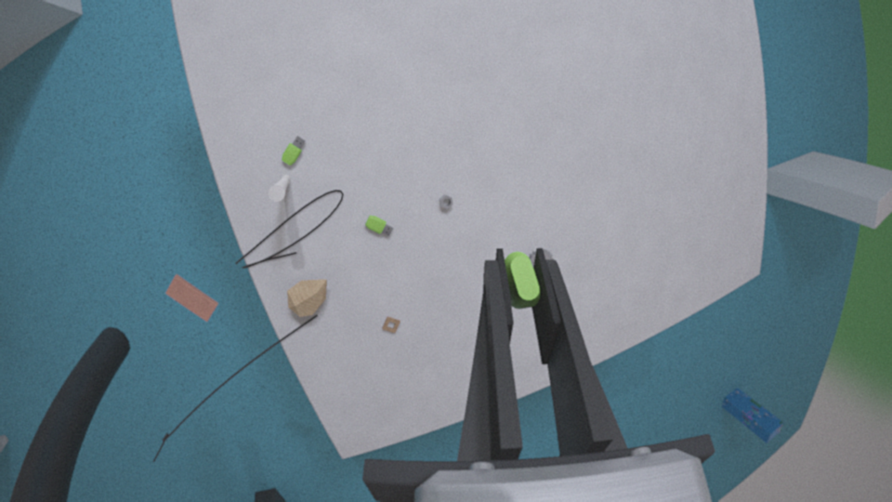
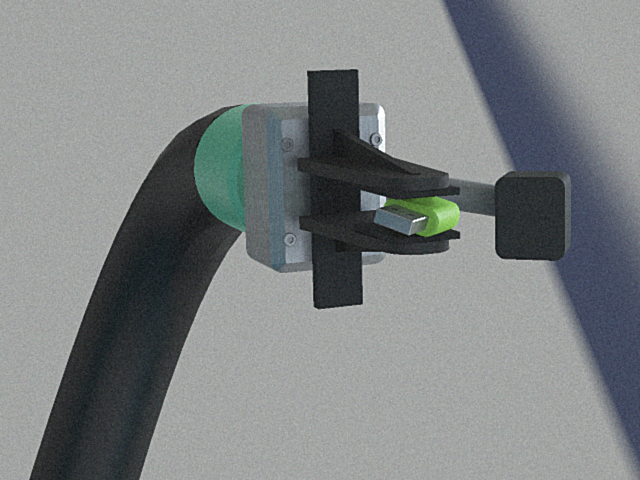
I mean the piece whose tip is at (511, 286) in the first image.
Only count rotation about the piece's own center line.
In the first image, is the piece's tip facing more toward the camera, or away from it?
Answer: Away
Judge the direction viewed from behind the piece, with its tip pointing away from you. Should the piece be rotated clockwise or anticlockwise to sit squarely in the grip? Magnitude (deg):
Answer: 16° clockwise
